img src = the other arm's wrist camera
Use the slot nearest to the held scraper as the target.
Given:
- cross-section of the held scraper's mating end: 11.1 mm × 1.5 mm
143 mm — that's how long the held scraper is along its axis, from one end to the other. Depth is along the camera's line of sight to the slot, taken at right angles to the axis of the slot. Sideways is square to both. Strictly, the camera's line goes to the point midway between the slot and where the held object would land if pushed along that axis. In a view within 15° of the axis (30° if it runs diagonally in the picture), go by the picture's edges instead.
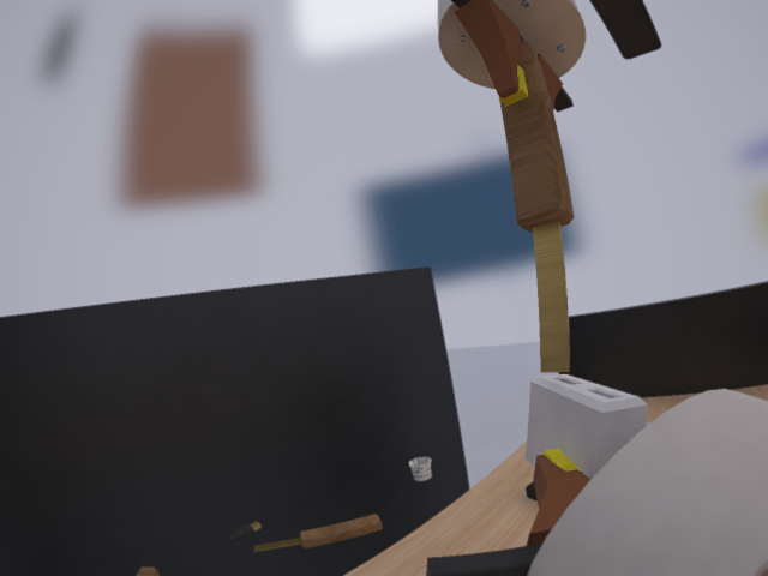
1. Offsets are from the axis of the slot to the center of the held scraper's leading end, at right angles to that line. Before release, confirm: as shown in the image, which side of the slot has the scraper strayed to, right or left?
Left
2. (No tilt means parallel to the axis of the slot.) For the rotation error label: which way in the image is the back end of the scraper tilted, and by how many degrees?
Left, 2.8°
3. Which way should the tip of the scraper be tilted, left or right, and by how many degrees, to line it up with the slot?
Left, 2.8 degrees
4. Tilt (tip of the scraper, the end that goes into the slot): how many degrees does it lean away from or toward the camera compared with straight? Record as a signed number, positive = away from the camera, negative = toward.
-5.3°
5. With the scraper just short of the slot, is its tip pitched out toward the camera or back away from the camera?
Out toward the camera
